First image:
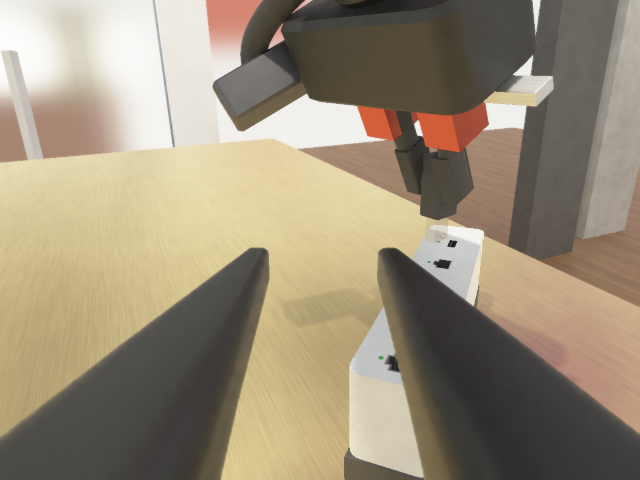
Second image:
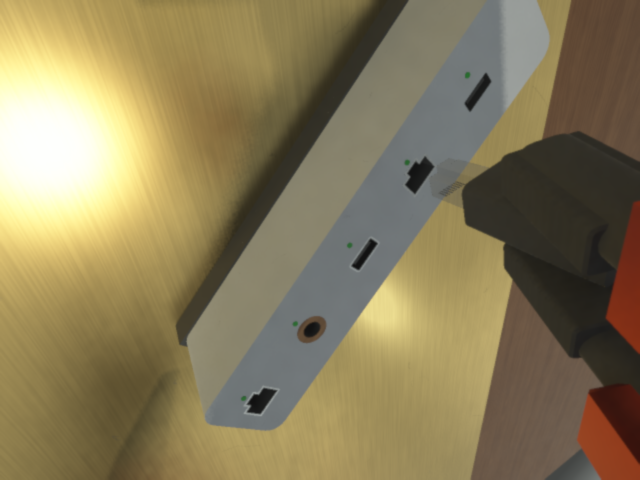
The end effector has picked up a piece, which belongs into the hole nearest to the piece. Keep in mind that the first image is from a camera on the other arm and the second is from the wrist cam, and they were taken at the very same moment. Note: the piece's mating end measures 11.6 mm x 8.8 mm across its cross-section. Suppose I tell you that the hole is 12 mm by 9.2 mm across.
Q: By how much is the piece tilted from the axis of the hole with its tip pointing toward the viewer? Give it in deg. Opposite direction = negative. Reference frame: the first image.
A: 0

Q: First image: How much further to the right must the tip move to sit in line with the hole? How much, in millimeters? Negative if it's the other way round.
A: 5.3

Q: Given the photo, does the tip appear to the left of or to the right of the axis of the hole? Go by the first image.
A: Left

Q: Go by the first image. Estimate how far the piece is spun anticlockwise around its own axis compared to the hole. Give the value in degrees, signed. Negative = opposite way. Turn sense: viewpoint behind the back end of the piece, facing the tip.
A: -29

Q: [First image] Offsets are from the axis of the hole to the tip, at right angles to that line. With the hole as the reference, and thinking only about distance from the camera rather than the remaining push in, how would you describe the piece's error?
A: Further from the camera than the target

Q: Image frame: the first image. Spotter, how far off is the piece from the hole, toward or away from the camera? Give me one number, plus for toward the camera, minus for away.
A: -1.0 mm
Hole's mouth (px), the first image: (443, 264)
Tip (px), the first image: (436, 239)
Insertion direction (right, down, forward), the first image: [0.02, 0.93, 0.36]
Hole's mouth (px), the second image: (419, 175)
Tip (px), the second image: (444, 177)
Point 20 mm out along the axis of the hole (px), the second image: (465, 191)
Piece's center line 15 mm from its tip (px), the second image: (486, 191)
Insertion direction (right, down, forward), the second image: [-0.45, -0.39, 0.80]
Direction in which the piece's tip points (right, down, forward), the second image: [-0.45, -0.40, 0.80]
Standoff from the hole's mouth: 14.8 mm
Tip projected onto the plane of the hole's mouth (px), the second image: (411, 166)
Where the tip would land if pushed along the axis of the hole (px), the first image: (434, 262)
